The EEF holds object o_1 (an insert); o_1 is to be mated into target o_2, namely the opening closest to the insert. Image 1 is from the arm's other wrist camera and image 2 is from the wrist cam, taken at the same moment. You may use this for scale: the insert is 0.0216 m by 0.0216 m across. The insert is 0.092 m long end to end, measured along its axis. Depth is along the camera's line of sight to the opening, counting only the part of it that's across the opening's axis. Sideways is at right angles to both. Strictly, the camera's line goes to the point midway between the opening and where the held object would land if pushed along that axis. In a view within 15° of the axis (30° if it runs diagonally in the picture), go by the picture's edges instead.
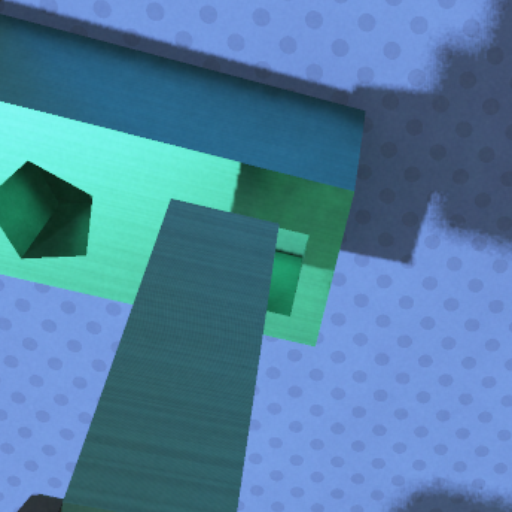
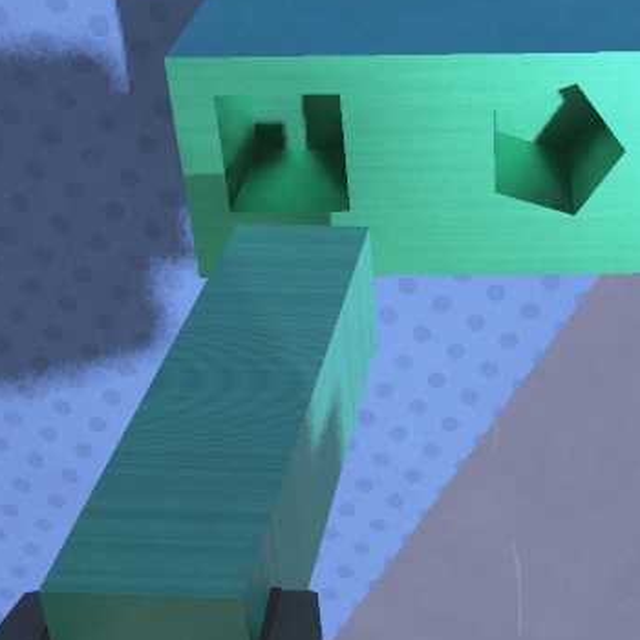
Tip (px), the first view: [216, 258]
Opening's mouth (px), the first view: [253, 265]
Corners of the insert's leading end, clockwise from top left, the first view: [170, 198], [279, 223], [258, 314], [155, 292]
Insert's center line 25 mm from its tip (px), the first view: [201, 321]
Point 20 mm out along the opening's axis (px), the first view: [240, 308]
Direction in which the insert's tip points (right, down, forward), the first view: [-0.05, -0.56, 0.83]
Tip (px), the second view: [309, 284]
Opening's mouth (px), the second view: [283, 155]
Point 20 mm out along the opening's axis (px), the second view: [265, 200]
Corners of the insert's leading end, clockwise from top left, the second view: [237, 223], [369, 226], [377, 342], [252, 339]
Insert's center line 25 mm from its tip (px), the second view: [279, 360]
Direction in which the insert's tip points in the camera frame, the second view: [0.05, -0.55, 0.83]
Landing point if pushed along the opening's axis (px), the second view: [326, 222]
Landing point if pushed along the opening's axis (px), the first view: [234, 208]
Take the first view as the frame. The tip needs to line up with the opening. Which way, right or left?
Right
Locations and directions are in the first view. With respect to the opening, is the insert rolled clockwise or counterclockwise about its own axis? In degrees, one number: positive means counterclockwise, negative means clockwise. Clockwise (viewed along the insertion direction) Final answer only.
-1
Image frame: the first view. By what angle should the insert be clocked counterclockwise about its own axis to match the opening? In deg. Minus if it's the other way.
1
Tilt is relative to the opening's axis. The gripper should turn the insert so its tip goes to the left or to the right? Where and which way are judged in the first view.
So the tip goes to the right.
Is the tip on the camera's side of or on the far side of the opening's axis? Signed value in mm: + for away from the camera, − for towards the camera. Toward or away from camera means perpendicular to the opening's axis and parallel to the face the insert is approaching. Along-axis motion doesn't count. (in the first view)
-12.2
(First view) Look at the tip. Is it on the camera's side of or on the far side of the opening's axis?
Camera's side
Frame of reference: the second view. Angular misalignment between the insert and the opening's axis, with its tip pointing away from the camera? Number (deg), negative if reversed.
-1
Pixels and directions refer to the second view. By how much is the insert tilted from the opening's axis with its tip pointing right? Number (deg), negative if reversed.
3
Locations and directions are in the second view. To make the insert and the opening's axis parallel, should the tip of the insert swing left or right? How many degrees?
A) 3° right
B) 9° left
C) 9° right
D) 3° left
D
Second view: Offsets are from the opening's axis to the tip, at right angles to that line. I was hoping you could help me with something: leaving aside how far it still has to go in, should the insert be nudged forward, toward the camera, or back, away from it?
forward
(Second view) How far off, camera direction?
9.5 mm too far from the camera.
